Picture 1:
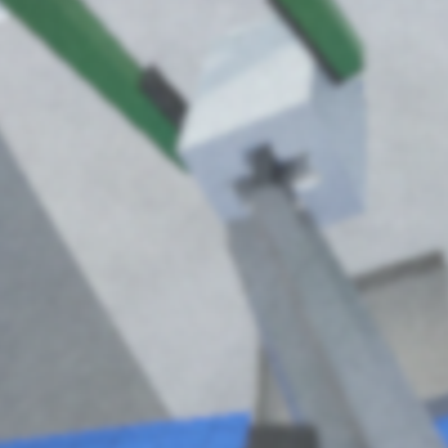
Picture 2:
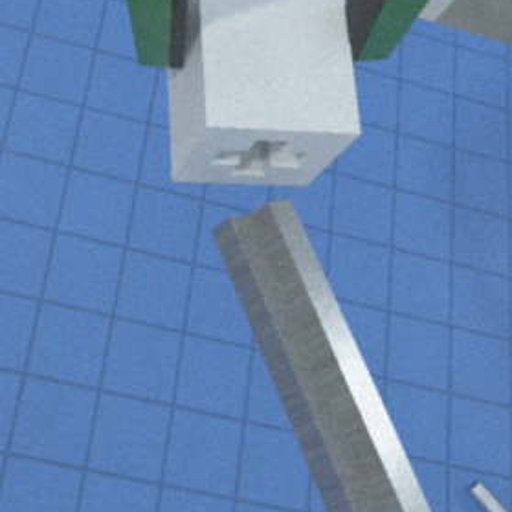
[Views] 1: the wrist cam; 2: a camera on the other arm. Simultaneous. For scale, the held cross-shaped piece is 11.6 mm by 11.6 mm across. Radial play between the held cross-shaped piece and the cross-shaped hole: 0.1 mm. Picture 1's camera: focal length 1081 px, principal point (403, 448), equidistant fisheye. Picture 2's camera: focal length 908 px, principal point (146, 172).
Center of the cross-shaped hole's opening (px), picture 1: (273, 181)
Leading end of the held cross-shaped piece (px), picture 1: (267, 226)
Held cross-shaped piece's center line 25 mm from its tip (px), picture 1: (305, 307)
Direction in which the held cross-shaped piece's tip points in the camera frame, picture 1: [-0.29, -0.55, 0.78]
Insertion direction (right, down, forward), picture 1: [-0.02, -0.72, 0.70]
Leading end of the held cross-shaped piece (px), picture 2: (251, 218)
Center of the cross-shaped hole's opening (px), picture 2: (260, 159)
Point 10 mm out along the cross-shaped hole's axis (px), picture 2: (266, 230)
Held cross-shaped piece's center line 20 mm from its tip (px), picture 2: (312, 360)
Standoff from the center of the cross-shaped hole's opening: 8 mm
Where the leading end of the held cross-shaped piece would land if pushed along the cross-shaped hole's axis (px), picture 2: (247, 163)
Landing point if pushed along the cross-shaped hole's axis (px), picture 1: (271, 195)
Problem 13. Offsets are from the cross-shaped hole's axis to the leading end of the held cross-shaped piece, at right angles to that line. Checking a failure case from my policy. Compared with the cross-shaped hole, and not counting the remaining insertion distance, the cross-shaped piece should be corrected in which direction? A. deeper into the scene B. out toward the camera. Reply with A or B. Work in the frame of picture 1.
B
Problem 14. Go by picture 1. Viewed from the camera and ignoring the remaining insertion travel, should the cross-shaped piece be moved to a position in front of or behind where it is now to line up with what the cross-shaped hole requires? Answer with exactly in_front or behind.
in_front
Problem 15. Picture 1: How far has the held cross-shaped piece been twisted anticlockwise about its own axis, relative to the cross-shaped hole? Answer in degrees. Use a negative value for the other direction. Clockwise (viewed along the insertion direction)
-23
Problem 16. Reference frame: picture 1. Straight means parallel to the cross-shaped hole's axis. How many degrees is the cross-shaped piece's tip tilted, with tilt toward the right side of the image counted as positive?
-13°
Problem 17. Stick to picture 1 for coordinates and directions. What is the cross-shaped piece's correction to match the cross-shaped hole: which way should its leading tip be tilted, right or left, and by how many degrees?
Right, 13 degrees
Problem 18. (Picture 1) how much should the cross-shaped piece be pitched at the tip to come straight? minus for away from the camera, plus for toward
+13°
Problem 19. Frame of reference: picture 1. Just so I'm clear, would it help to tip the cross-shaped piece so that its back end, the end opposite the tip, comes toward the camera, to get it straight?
No
